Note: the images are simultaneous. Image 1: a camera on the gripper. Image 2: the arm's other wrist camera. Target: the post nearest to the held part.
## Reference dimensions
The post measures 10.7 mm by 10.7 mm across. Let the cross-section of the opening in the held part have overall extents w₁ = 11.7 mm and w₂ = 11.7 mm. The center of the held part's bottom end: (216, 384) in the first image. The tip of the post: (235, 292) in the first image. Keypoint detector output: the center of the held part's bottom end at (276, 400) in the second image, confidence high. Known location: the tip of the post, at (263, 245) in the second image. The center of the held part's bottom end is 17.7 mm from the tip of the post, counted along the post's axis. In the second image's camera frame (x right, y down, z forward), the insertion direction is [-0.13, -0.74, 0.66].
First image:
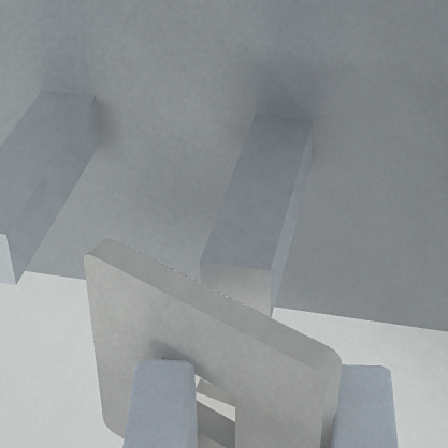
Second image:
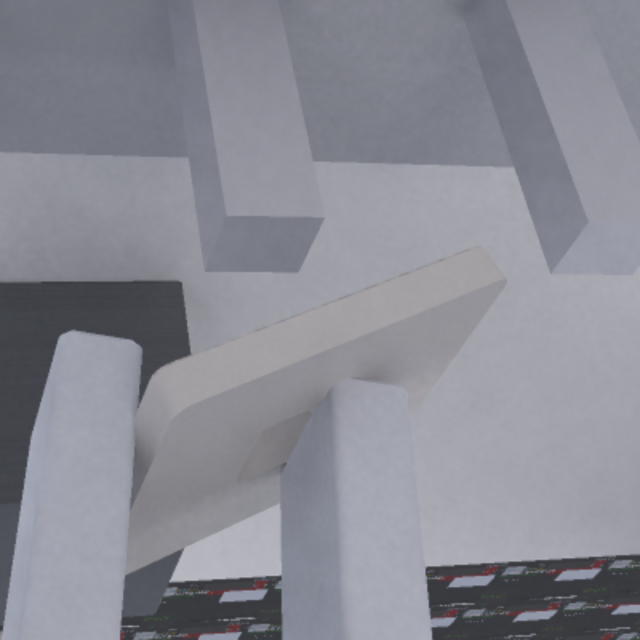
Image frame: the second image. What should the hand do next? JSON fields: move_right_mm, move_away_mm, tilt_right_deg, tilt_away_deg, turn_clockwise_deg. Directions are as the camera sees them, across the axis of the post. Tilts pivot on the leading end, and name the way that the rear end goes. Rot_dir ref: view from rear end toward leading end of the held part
{"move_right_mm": 1.4, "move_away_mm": 0.4, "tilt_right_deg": -21, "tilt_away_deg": -7, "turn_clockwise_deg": -2}
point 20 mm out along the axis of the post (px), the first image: (202, 396)
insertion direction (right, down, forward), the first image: [0.19, -0.56, 0.81]
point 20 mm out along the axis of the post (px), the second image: (295, 421)
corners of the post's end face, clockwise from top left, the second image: (226, 215), (325, 217), (298, 272), (204, 271)
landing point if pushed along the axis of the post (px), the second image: (250, 245)
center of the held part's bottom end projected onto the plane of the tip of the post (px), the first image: (244, 293)
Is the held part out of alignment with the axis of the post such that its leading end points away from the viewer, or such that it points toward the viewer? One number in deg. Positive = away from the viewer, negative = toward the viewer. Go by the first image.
-5
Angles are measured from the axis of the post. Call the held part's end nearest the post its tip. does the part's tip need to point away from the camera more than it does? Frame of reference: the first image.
yes
